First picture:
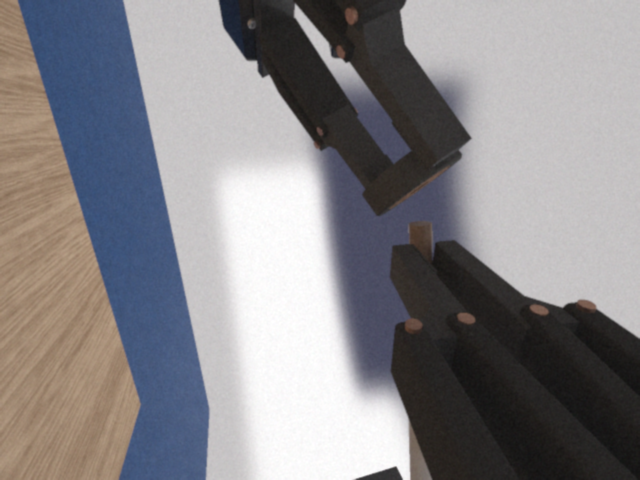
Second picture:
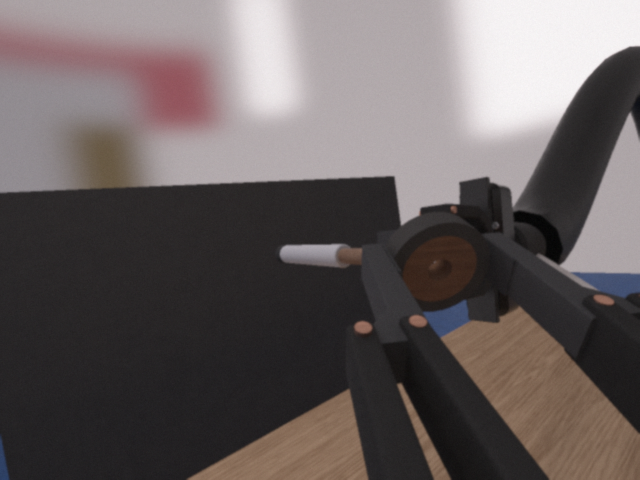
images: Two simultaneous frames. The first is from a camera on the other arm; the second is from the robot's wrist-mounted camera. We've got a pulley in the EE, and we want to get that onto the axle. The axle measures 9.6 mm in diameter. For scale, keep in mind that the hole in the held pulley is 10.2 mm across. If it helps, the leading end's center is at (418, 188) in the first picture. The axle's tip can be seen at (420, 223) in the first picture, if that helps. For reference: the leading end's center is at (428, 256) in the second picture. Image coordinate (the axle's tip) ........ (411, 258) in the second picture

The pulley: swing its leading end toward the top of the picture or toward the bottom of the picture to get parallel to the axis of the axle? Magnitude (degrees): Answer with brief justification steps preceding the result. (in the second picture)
Leading end at (428, 256)
10 mm back along its center line: (437, 268)
If it were straight, that would be at (446, 256)
The difference has a component of 11.7 px toward the bottom of the picture
At about 2.44 px/mm, that's 11.7 / 2.44 = 4.8 mm
Its tail end leans asin(4.8 / 10) = 29° that way, so its leading end points toward the top of the picture
=> 29° down

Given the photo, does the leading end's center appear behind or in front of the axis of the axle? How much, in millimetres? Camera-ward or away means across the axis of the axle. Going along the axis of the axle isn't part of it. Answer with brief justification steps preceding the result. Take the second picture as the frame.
The second picture: leading end at (428, 256), axle at (411, 258)
The first picture: leading end at (418, 188), axle at (420, 223)
Let g be the gap along the axis, d the offset away from the second picture's camera, and s the offset downward in the second picture
s ≈ -1.3 mm
In the second picture it looks 6.8 mm out along the axis: 0.71 g + 0.7 d = 6.8
In the first picture it looks 14.9 mm out along the axis: 0.98 g - 0.2 d - 0.07 s = 14.9
Solving: g = 14.2 mm, d = -4.7 mm
=> 4.7 mm in front

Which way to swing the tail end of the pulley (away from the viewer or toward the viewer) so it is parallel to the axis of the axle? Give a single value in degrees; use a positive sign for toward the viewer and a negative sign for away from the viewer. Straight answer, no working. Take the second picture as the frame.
-21
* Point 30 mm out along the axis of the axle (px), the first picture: (419, 150)
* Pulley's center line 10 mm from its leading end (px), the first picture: (404, 169)
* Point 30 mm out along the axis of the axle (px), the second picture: (466, 260)
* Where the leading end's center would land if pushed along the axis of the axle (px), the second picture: (404, 255)
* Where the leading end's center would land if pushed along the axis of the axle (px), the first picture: (419, 221)
